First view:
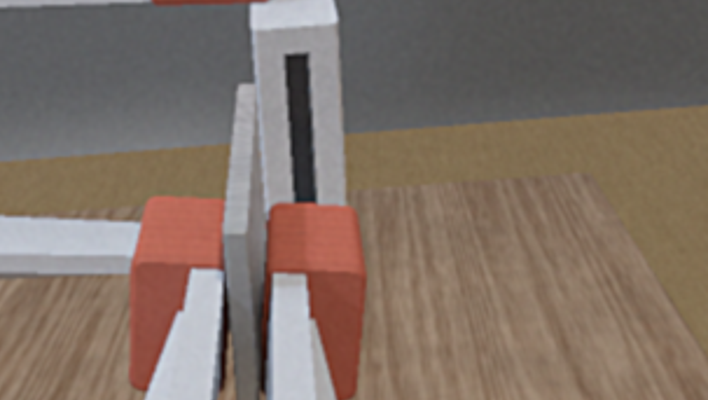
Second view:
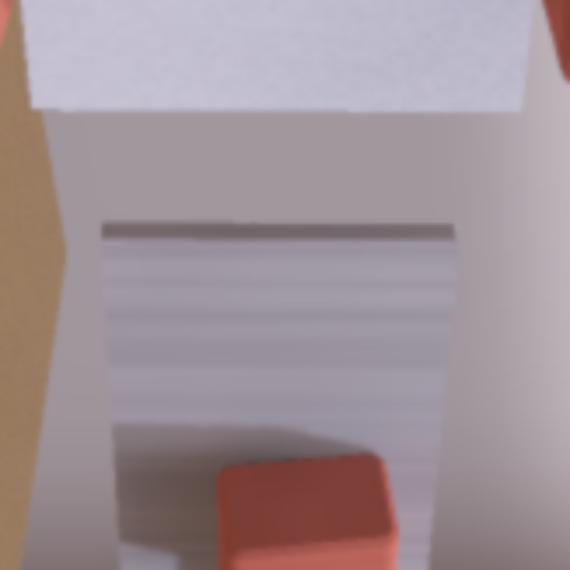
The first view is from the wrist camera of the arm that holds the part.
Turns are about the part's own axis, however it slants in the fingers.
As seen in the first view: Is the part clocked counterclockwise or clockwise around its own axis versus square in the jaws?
Counterclockwise
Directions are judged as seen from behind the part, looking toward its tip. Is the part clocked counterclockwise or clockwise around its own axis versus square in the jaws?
Counterclockwise
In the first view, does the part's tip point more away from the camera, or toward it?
Away
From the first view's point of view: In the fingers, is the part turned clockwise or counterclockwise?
Counterclockwise
